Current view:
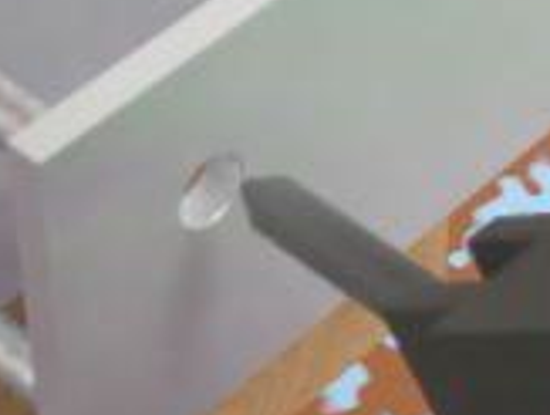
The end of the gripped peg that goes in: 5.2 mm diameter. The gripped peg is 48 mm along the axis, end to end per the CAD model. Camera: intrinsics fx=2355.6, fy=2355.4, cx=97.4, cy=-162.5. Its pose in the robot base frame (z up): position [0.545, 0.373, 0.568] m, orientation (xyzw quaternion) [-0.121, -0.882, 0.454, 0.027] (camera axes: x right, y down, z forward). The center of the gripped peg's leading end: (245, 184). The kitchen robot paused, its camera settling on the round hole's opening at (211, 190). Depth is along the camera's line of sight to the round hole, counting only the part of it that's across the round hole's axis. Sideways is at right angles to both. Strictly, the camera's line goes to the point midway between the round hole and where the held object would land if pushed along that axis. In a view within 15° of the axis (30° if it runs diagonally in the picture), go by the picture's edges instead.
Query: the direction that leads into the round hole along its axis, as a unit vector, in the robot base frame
[0.50, -0.87, 0.00]

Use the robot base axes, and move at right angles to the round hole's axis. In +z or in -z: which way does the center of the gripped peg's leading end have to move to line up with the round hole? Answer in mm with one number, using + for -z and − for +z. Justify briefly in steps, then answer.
Move down in the image ≈ 1.9 mm, along [0.70, 0.41, -0.58]
Move away from the camera ≈ 2.4 mm, along [-0.50, -0.29, -0.81]
z: 1.9 × -0.58 + 2.4 × -0.81 = -3.0 mm
So: +3.0

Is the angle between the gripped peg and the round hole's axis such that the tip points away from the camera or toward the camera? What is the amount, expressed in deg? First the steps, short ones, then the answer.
Tip at (245, 184)
10 mm back along its center line: (337, 247)
If it were straight, that would be at (339, 246)
The difference has a component of 0.8 px toward the camera
At about 6.07 px/mm, that's 0.8 / 6.07 = 0.1 mm
Its back end leans asin(0.1 / 10) = 1° that way, so its tip points away from the camera
So: 1 degree away

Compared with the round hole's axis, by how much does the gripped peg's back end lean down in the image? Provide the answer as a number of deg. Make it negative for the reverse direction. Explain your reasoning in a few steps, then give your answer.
Tip at (245, 184)
10 mm back along its center line: (337, 247)
If it were straight, that would be at (339, 246)
The difference has a component of 2.4 px down in the image
At about 12.95 px/mm, that's 2.4 / 12.95 = 0.2 mm
Its back end leans asin(0.2 / 10) = 1° that way, so its tip points up in the image
So: +1

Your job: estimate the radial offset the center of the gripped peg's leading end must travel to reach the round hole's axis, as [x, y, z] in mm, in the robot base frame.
[0.1, 0.1, -3.0]

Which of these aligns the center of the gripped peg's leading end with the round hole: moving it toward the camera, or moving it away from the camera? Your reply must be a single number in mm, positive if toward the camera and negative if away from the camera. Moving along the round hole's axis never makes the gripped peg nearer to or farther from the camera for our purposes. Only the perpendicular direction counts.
-2.4

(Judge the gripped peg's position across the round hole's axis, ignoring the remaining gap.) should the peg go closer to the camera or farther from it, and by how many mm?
farther from the camera, 2.4 mm
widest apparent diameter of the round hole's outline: 85 px
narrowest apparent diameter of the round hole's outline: 44 px
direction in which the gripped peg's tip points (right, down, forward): [-0.67, -0.40, 0.62]
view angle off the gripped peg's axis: 59 degrees
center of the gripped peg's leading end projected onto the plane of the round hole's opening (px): (211, 162)
